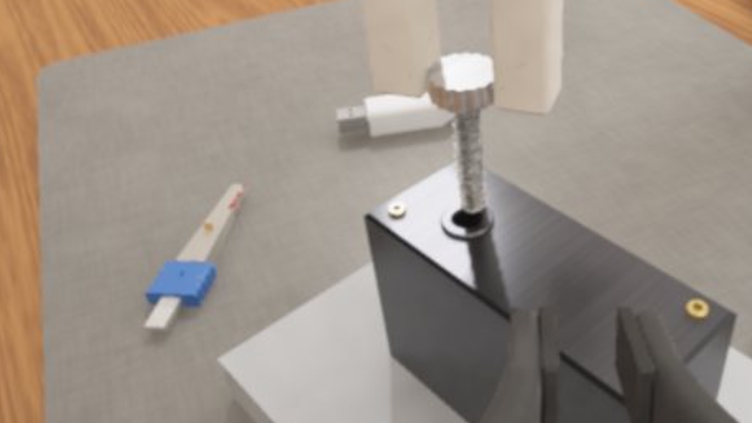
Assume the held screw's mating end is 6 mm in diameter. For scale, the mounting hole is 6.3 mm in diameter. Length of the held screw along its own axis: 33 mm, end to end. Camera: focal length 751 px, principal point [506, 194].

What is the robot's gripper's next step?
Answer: Move the held screw 1.5 mm to the left and 4.0 mm nearer to the camera. Then push it straight in.
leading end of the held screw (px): [472, 204]
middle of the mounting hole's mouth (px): [466, 217]
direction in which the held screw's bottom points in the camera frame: [0.03, 0.78, 0.62]
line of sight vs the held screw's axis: 51°
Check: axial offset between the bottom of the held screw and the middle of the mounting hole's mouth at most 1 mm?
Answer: yes
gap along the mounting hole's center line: 0.5 mm
